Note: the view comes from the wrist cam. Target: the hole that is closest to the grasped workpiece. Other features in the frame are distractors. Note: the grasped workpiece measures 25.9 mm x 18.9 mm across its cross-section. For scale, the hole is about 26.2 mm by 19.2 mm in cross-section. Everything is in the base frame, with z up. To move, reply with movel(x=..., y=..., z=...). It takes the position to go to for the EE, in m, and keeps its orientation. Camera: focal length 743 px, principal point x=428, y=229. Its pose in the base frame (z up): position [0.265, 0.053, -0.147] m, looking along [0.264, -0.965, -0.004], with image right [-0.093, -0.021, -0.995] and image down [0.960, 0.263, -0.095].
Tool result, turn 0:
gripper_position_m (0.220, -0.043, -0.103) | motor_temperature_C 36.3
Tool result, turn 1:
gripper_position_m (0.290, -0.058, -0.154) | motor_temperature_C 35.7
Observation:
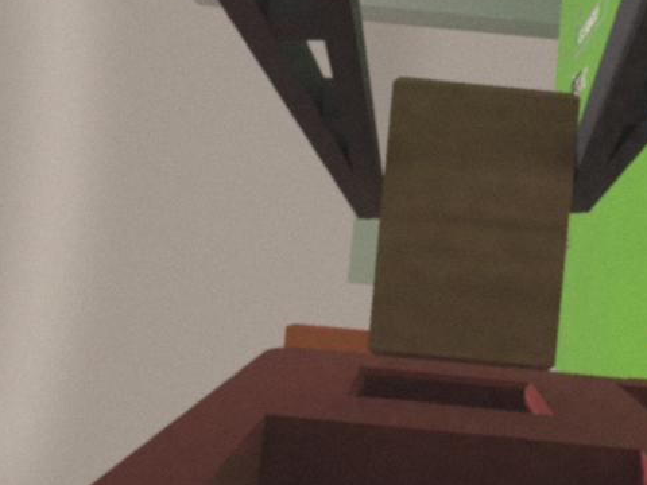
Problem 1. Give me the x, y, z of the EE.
(0.290, -0.058, -0.154)
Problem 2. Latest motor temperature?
35.7 C
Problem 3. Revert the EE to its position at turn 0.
movel(x=0.220, y=-0.043, z=-0.103)
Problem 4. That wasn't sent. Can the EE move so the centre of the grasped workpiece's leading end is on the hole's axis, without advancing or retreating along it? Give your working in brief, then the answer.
Now at (0.290, -0.058, -0.154)
Move by (0.000, 0.000, 0.001)
x: 0.290 + 0.000 = 0.290
y: -0.058 + 0.000 = -0.058
z: -0.154 + 0.001 = -0.153
Final answer: movel(x=0.290, y=-0.058, z=-0.153)
